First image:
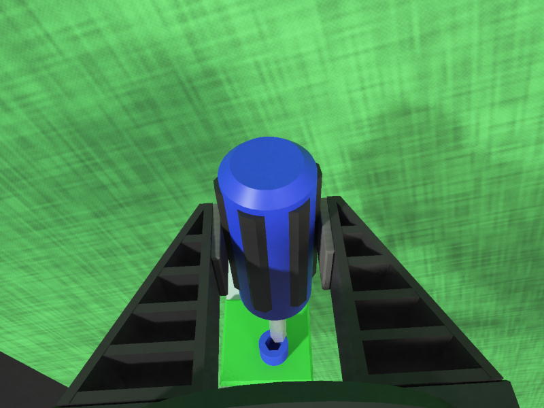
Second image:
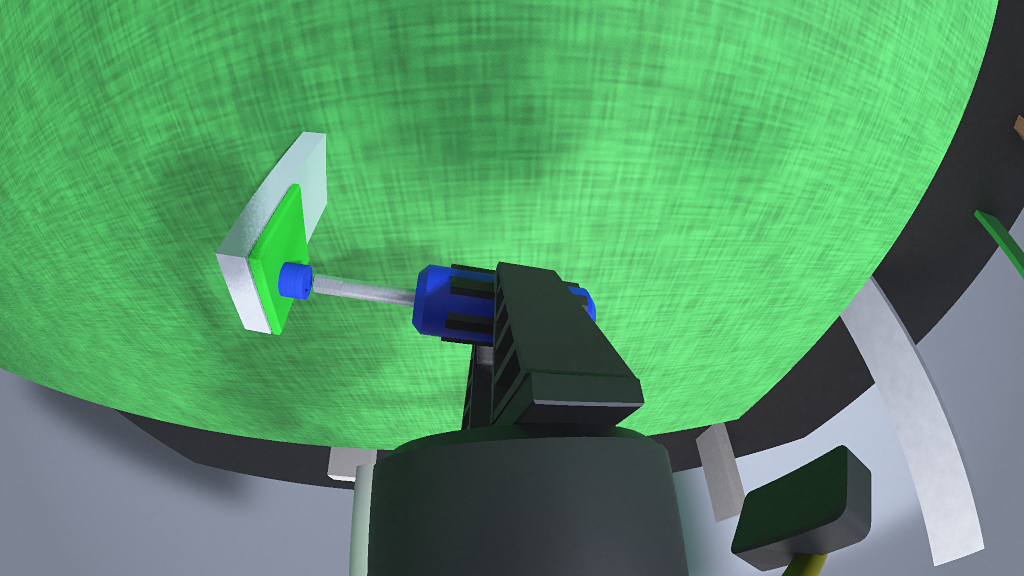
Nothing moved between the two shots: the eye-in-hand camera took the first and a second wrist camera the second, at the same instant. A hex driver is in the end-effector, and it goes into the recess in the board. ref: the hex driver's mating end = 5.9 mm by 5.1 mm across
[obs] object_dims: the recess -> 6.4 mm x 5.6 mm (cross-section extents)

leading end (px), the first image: (278, 336)
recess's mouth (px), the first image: (273, 343)
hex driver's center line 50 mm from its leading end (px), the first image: (273, 263)
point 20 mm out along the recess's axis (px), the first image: (271, 318)
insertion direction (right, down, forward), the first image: [0.04, 0.64, 0.77]
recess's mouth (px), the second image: (307, 282)
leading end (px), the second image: (314, 282)
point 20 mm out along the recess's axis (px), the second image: (367, 291)
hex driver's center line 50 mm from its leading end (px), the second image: (466, 305)
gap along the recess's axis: 1.6 mm
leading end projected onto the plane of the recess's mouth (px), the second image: (309, 282)
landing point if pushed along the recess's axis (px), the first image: (278, 337)
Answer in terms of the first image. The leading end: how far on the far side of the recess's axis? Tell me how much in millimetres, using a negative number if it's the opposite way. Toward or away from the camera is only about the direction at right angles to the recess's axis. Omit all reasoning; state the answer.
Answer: 1.8
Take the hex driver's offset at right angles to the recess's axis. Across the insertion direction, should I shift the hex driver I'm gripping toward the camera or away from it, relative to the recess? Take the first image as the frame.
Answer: I should shift it toward the camera.
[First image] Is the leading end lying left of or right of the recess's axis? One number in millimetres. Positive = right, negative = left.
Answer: 2.1
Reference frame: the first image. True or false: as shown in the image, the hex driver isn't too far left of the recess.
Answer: True
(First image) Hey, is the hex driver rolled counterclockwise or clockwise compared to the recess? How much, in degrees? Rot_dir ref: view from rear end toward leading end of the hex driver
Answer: counterclockwise, 2.3°
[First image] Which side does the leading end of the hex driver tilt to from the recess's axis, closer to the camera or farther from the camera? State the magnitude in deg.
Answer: farther, 0.4°
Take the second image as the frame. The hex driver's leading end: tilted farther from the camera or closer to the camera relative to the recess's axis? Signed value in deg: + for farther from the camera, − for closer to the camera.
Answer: 0.4
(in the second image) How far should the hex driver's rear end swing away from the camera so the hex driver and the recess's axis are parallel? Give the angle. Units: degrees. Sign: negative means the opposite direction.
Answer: 0.4
